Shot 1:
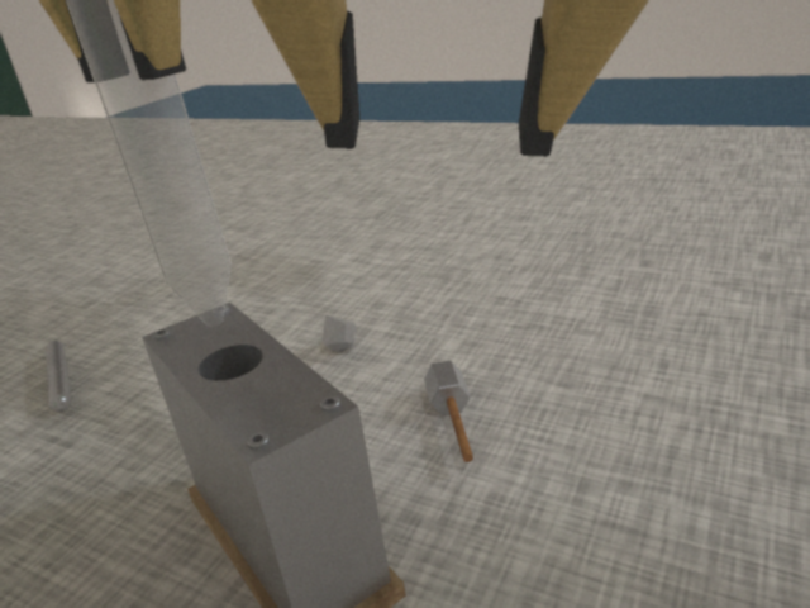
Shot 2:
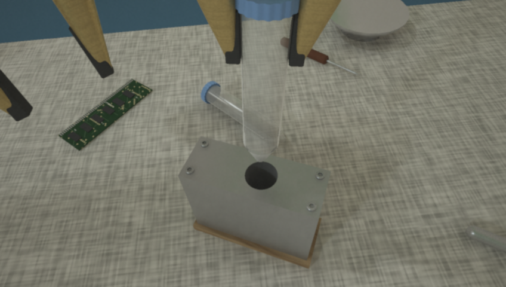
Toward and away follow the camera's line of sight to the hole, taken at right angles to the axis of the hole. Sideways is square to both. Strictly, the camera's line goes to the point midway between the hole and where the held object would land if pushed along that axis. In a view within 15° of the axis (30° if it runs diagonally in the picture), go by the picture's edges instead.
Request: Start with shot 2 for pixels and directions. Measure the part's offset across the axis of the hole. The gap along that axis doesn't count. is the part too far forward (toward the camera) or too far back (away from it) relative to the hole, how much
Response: too far back, 1.6 mm
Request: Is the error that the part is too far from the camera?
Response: Yes
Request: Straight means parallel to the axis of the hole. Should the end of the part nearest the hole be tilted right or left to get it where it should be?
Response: right
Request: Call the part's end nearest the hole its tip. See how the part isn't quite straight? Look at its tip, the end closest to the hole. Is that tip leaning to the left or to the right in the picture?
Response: Left
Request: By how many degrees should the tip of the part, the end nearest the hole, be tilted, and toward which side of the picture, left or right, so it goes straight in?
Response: 2.6° to the right
